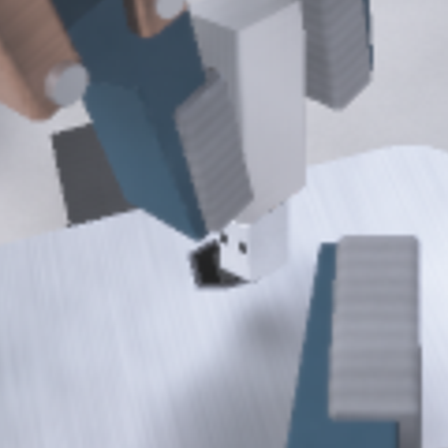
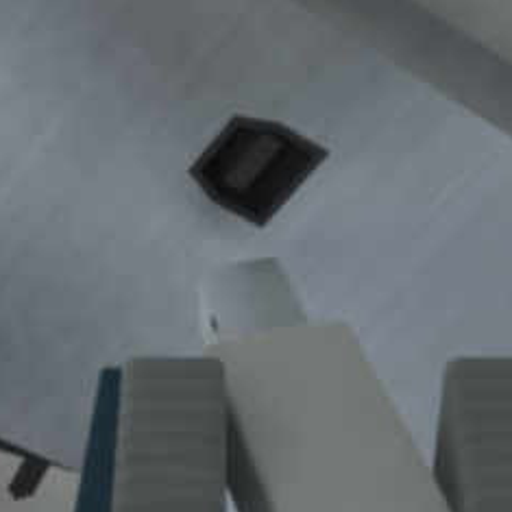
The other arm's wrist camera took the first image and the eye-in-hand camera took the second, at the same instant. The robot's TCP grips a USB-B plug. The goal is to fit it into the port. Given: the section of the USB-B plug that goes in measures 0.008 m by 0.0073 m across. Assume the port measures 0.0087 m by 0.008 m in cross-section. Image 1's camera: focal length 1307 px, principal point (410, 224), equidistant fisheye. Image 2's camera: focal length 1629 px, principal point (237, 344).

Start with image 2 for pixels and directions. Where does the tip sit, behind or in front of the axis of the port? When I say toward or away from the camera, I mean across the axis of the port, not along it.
Behind

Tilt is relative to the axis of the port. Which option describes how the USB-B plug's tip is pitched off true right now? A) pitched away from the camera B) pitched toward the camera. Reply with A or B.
A

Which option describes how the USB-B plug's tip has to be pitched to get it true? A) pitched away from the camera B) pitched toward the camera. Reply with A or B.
B

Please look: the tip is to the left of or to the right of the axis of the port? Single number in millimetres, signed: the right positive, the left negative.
-3.0

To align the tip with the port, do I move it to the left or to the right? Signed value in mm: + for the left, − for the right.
-3.0

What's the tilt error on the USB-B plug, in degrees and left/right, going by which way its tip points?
12° left

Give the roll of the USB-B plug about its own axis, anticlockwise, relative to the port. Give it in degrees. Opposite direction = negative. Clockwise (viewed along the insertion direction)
36

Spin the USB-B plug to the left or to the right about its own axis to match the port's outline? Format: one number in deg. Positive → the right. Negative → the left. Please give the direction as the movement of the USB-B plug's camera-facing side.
36
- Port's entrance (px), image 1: (223, 263)
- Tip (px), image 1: (252, 263)
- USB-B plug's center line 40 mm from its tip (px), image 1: (242, 11)
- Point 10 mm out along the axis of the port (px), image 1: (213, 217)
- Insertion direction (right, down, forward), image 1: [0.04, 0.68, 0.73]
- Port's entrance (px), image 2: (253, 167)
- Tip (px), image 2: (236, 297)
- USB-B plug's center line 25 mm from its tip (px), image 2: (321, 474)
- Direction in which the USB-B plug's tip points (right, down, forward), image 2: [-0.27, -0.59, 0.76]
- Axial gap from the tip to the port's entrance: 7.6 mm
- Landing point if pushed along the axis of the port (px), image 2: (231, 246)
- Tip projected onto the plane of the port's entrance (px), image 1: (259, 298)
